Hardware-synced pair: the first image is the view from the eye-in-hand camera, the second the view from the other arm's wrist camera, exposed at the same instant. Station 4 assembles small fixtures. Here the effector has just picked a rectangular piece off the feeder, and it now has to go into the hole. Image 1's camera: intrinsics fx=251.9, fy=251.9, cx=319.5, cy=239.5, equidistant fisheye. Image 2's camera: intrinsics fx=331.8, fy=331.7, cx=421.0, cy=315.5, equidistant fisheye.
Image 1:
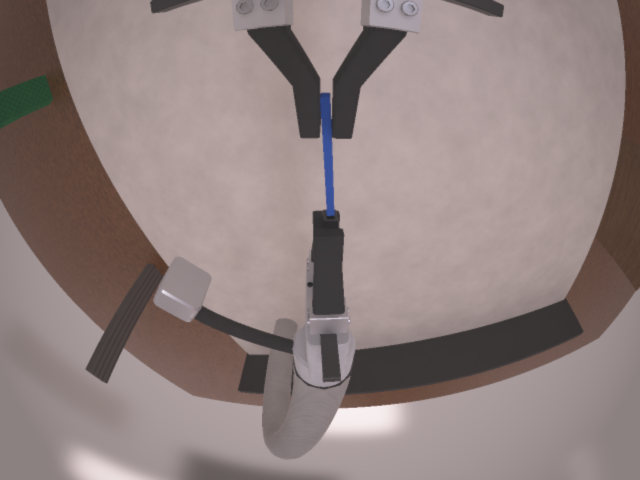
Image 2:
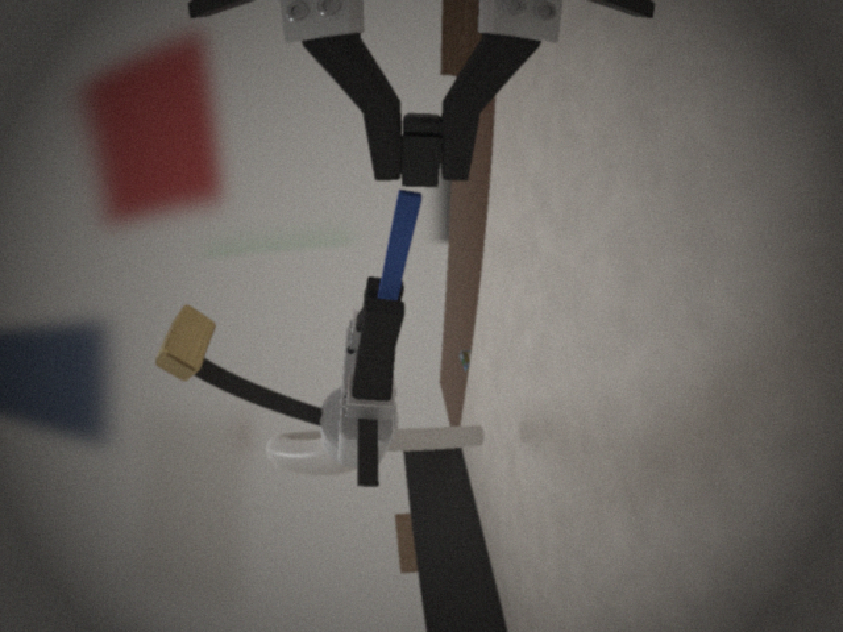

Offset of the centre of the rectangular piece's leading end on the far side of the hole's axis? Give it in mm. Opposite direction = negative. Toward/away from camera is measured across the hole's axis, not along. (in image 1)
-3
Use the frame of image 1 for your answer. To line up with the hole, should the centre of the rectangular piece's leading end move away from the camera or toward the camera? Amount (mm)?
3 mm away
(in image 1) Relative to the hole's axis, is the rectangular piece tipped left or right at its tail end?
Left
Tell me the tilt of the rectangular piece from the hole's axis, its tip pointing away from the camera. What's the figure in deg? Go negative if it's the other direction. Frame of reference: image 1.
11
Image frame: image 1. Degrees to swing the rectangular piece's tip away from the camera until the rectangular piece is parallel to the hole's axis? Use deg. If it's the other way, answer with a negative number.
-11
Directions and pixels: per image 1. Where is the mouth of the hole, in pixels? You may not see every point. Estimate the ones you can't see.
(330, 214)
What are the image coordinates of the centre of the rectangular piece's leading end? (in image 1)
(330, 211)
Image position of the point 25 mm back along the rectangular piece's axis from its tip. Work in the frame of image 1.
(329, 173)
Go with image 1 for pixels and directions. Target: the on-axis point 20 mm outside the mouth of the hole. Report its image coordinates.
(331, 182)
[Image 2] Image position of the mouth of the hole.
(419, 182)
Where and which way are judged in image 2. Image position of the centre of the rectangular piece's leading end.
(410, 192)
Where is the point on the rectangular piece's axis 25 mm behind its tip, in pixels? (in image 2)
(397, 250)
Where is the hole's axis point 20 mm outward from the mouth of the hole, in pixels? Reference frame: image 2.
(417, 230)
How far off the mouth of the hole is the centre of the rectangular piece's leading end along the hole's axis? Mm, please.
4 mm
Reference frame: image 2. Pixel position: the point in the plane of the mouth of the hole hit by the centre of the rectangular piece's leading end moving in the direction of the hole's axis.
(411, 182)
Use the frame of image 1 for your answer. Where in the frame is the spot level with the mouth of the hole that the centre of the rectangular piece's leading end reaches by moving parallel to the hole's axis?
(330, 217)
